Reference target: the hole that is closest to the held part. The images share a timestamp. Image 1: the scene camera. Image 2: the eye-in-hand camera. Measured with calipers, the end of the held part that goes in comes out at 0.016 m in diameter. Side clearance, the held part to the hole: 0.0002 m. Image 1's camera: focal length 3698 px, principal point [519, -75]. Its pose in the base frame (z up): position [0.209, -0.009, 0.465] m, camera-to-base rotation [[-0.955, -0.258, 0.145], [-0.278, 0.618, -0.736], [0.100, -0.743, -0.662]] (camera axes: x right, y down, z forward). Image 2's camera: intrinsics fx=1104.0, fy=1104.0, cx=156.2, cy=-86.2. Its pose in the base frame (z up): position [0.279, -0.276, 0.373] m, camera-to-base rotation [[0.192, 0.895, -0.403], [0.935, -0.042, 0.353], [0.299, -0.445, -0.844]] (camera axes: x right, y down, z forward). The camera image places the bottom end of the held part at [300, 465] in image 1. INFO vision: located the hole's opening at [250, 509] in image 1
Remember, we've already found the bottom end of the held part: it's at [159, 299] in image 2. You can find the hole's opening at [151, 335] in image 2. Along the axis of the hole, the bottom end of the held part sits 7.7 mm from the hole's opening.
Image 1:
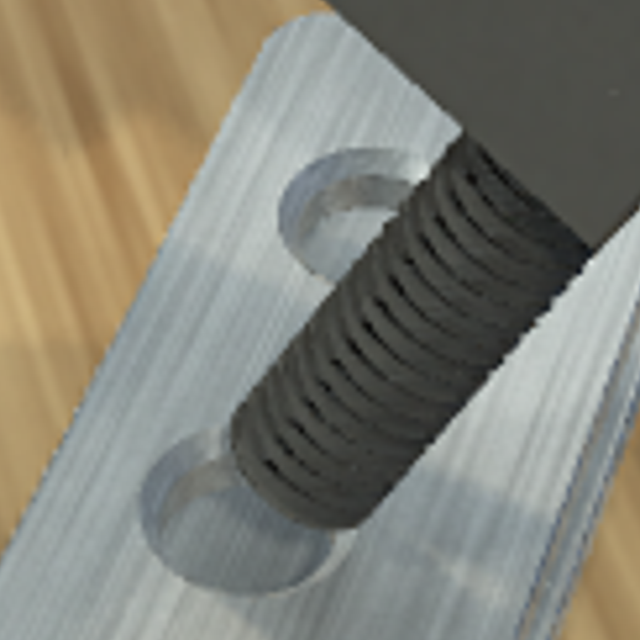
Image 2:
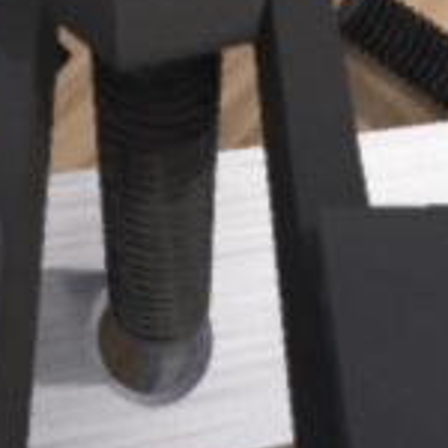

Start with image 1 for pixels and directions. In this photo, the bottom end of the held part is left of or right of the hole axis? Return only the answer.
Right

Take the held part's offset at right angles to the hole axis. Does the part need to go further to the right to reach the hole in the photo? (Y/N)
N
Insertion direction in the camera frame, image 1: [-0.10, 0.74, 0.66]
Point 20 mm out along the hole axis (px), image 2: [193, 318]
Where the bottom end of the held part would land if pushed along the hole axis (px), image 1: [295, 520]
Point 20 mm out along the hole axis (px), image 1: [261, 362]
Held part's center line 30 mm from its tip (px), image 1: [478, 252]

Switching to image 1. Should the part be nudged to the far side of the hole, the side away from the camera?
Yes

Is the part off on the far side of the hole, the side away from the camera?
No

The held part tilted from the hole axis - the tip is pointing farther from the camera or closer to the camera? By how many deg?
Closer, 6°

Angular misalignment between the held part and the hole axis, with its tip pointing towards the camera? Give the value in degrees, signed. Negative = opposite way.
6

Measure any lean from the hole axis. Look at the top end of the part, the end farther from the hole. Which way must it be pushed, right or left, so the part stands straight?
Left
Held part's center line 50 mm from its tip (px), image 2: [156, 82]
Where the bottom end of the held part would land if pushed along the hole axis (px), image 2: [144, 307]
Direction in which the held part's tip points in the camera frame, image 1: [-0.54, 0.68, 0.49]
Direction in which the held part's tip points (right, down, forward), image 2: [0.01, 0.76, 0.65]

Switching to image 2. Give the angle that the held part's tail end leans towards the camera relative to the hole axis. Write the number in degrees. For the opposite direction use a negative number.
7

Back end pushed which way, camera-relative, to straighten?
Away from the camera.
